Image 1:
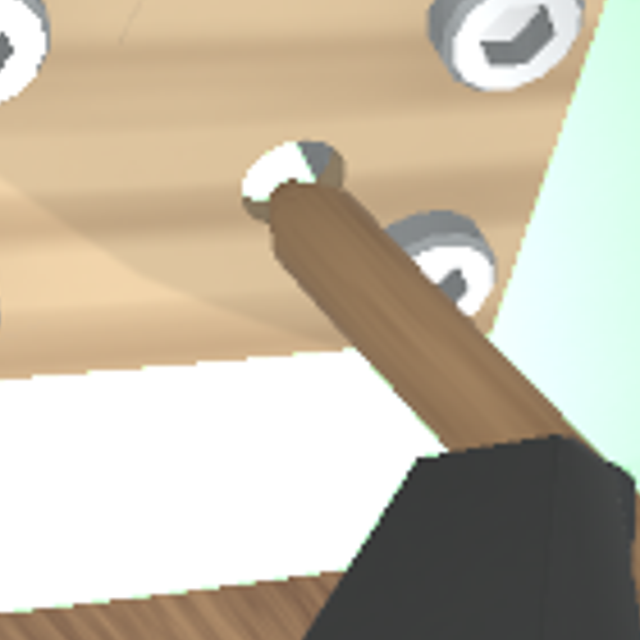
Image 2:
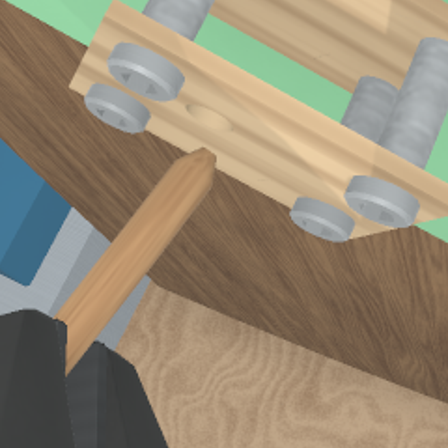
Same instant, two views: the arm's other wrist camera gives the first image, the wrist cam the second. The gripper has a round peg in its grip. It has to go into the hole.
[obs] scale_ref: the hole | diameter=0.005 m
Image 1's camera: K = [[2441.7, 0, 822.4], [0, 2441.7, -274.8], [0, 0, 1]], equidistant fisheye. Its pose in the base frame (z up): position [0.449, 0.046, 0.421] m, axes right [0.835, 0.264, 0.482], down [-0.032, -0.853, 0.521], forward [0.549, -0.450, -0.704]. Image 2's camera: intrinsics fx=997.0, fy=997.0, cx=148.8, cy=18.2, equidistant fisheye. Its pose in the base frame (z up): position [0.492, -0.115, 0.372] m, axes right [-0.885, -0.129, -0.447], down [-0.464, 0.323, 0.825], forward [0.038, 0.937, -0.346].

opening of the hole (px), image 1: [293, 183]
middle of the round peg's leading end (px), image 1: [285, 195]
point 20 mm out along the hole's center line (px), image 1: [466, 509]
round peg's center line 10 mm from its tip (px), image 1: [408, 329]
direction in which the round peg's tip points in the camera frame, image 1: [-0.64, -0.42, 0.64]
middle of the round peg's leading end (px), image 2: [209, 152]
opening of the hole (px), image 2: [209, 118]
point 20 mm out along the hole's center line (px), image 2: [112, 308]
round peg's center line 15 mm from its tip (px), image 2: [113, 278]
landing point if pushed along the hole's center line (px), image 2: [220, 129]
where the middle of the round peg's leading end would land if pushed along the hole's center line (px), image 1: [266, 158]
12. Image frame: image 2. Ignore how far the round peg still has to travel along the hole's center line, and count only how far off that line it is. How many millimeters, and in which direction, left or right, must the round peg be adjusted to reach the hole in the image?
1 mm, left
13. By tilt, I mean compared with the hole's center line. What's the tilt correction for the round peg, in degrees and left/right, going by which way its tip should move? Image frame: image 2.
10° left
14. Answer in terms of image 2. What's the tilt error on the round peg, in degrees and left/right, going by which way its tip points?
10° right
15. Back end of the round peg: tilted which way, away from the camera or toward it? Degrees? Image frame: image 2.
Away from the camera, 5°
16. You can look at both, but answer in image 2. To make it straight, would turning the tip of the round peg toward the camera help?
No
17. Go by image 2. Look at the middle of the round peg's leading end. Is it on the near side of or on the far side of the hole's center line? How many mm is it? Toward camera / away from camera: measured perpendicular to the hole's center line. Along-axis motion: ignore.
2 mm to the far side
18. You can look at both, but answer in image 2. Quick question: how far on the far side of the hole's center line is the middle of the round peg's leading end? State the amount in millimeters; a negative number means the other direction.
2
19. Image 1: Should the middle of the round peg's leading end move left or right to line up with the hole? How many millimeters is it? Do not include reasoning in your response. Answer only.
1 mm right
